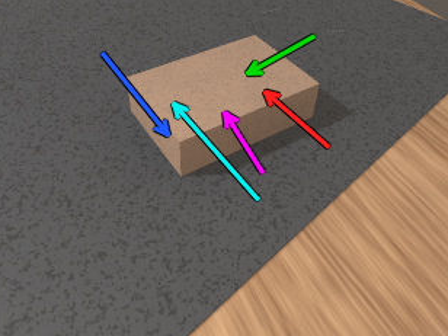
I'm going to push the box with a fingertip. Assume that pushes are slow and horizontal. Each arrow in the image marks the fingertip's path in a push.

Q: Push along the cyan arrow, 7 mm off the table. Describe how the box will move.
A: It slides, and turns clockwise by about 55° (seen from above).
